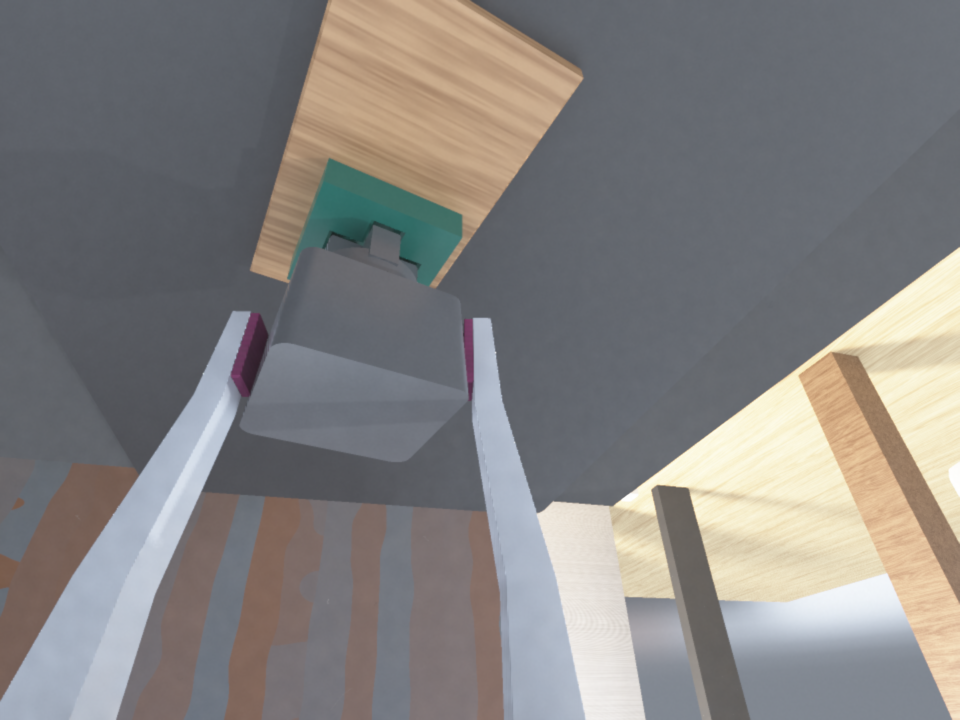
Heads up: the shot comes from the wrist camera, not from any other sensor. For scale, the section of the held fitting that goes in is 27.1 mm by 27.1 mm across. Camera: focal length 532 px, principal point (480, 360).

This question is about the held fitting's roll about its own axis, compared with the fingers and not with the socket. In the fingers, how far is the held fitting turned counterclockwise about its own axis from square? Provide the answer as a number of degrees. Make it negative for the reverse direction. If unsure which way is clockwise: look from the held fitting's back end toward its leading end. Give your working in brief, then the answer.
Across its leading end, its midline runs from (329, 244) to (410, 273)
Square in the fingers, that would run from (327, 258) to (413, 260)
So it's rolled about 26° clockwise
=> -26

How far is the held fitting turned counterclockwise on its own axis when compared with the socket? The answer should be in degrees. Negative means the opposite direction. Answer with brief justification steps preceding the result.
Across its leading end, its midline runs from (329, 244) to (410, 273)
Matched to the socket, that would run from (329, 244) to (410, 273)
So it's rolled about 0°
=> 0

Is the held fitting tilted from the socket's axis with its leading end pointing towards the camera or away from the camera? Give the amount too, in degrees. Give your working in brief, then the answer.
If it were straight, the held fitting would be seen about 45° from end-on
It's seen about 44° from end-on
Its back end leans 45 - 44 = 1° towards the camera, so its leading end points away from the camera
=> 1° away

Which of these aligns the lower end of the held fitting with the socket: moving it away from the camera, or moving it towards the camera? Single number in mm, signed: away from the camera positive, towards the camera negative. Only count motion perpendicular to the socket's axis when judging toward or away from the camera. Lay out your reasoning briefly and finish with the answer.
Leading end at (371, 259), socket at (371, 259)
Gap along the axis ≈ 2.8 mm
Pushed straight in, it lands at (372, 253)
Its miss has a component of 6.2 px towards the camera
Scale that way ≈ 2.36 px/mm
Offset = 6.2 / 2.36 = 2.6 mm
=> 2.6

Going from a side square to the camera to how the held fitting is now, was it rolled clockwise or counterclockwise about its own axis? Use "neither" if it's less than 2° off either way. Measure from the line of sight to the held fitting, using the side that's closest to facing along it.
clockwise
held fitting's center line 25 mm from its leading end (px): (362, 323)
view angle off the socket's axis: 44°
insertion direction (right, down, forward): [-0.03, -0.81, 0.58]
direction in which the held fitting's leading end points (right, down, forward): [-0.03, -0.81, 0.58]
